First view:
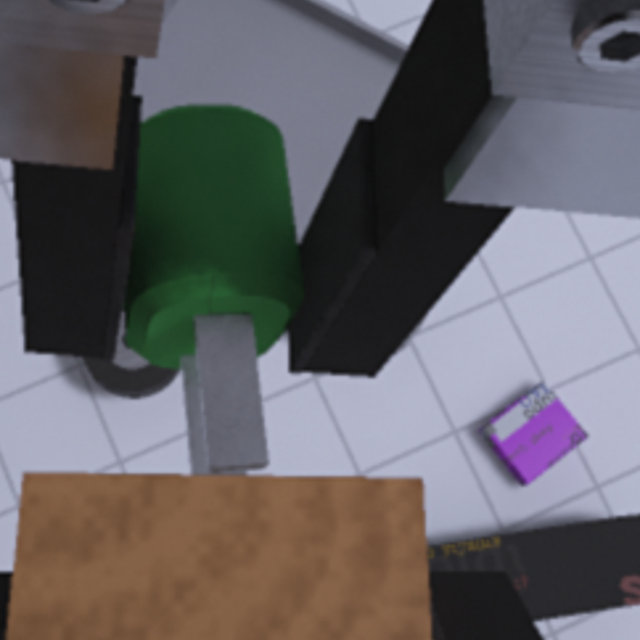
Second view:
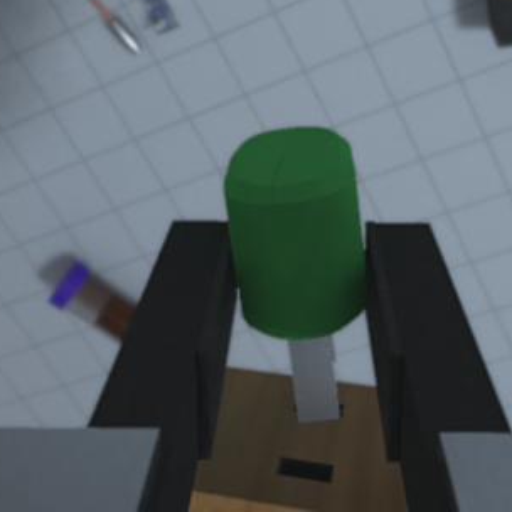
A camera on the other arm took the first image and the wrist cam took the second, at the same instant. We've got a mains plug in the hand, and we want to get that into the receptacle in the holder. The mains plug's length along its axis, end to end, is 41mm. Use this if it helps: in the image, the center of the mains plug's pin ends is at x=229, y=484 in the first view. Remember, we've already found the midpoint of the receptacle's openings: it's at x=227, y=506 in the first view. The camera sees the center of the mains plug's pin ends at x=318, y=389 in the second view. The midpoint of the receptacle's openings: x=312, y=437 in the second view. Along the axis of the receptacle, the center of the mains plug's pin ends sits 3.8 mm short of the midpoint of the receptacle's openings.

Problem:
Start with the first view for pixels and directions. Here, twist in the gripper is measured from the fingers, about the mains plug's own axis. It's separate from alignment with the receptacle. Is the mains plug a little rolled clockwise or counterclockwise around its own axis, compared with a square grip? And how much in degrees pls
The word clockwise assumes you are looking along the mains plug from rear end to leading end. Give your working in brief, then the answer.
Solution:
Across its leading end, its midline runs from x=200, y=486 to x=257, y=482
Square in the fingers, that would run from x=200, y=486 to x=257, y=482
So it's rolled about 0°
Answer: 0 degrees
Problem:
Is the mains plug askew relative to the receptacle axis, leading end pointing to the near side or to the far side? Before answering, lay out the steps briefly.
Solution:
Leading end at x=229, y=484
30 mm back along its center line: x=203, y=236
If it were straight, that would be at x=234, y=238
The difference has a component of 3.3 px to the near side
At about 3.83 px/mm, that's 3.3 / 3.83 = 0.9 mm
Its rear end leans asin(0.9 / 30) = 2° that way, so its leading end points to the far side
Answer: Far side
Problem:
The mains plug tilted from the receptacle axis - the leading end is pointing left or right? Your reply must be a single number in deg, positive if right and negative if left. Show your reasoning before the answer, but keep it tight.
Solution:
Leading end at x=229, y=484
30 mm back along its center line: x=203, y=236
If it were straight, that would be at x=234, y=238
The difference has a component of 30.8 px left
At about 8.38 px/mm, that's 30.8 / 8.38 = 3.7 mm
Its rear end leans asin(3.7 / 30) = 7° that way, so its leading end points right
Answer: 7
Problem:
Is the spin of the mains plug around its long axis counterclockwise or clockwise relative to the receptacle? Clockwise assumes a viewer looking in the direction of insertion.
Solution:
Counterclockwise
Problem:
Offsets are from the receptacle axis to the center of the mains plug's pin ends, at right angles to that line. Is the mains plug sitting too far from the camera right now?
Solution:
Yes
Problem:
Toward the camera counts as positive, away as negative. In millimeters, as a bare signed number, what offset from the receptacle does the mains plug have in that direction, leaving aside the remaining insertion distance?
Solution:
-5.9
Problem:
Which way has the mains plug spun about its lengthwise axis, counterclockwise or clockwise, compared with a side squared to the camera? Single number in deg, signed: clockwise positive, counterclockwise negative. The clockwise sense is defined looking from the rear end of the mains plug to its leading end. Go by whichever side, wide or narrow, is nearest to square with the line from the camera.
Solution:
-10
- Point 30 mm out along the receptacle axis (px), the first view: x=233, y=244
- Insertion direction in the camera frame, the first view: [-0.02, 0.92, -0.39]
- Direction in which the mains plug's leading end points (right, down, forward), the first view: [0.10, 0.93, -0.36]
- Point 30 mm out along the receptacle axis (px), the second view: x=314, y=258
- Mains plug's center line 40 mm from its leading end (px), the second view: x=288, y=158
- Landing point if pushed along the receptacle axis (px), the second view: x=318, y=410
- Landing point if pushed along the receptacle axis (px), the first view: x=228, y=519
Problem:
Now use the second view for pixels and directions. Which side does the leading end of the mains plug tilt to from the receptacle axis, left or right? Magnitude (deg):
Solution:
Right, 7 degrees
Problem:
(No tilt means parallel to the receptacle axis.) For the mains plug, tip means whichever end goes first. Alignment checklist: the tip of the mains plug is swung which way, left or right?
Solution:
right
